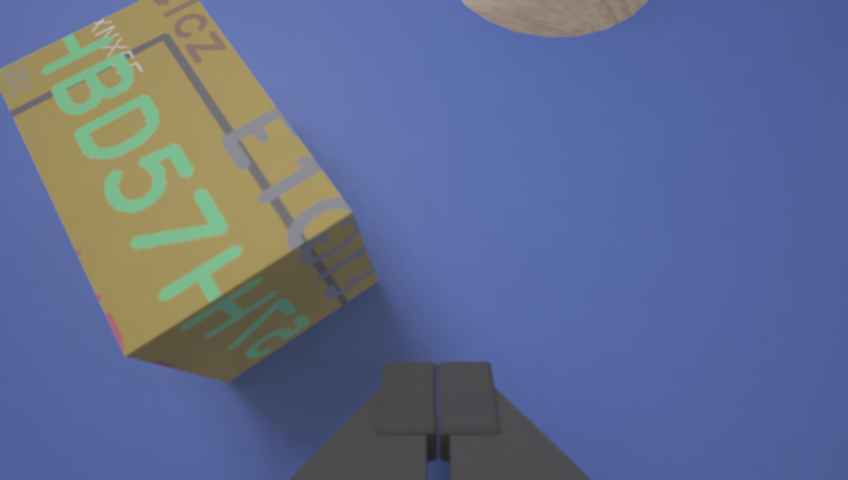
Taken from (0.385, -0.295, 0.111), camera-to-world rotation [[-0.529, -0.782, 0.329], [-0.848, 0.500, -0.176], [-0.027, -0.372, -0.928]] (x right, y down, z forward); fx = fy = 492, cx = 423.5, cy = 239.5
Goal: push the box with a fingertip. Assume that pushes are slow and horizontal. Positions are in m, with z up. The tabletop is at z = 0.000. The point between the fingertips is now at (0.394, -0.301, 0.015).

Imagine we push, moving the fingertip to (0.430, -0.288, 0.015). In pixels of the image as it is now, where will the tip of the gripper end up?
(292, 258)

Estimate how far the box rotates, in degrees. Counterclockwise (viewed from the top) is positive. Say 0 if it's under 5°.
0

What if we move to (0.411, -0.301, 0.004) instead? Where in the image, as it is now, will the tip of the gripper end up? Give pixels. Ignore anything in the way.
(395, 314)

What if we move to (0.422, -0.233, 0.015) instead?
(43, 442)
